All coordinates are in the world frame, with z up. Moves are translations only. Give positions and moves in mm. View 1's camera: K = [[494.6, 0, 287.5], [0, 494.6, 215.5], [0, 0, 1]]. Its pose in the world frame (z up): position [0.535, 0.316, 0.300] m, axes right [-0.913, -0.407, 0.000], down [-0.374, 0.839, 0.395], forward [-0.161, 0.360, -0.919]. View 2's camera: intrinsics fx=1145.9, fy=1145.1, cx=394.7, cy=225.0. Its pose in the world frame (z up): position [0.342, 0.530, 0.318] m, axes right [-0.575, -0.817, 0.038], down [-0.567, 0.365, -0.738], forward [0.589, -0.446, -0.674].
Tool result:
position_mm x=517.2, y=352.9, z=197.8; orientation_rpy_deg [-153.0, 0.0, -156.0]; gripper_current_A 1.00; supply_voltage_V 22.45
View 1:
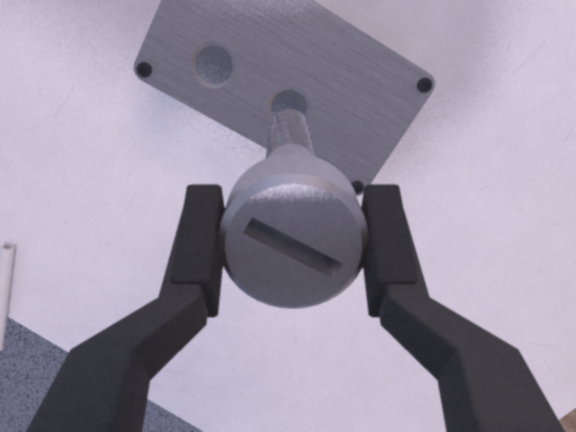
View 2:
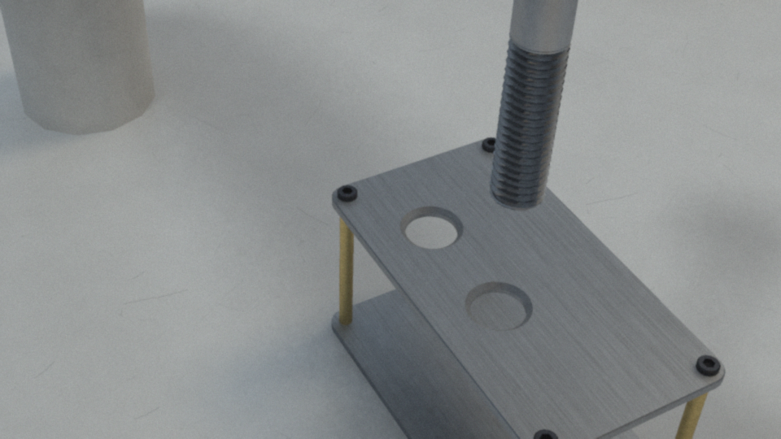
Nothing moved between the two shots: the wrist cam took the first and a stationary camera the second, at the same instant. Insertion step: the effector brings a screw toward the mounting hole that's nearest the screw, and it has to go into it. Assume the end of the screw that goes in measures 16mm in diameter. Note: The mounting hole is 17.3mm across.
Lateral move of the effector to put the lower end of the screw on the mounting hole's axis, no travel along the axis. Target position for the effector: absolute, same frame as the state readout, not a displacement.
x=517.0, y=353.8, z=197.8
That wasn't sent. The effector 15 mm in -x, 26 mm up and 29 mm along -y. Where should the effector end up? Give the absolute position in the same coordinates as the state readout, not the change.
x=502.2, y=323.9, z=223.8
